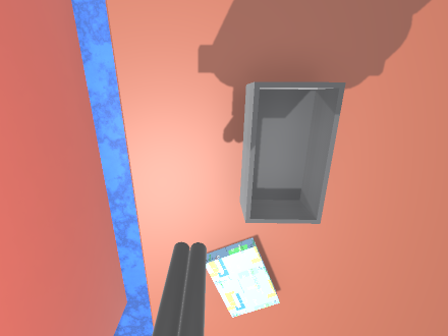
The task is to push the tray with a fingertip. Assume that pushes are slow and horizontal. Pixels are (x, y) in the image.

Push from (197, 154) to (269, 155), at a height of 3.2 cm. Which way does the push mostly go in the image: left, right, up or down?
right

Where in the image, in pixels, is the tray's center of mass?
(281, 152)

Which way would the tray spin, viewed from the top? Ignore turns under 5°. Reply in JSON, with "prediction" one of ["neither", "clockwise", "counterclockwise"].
{"prediction": "neither"}
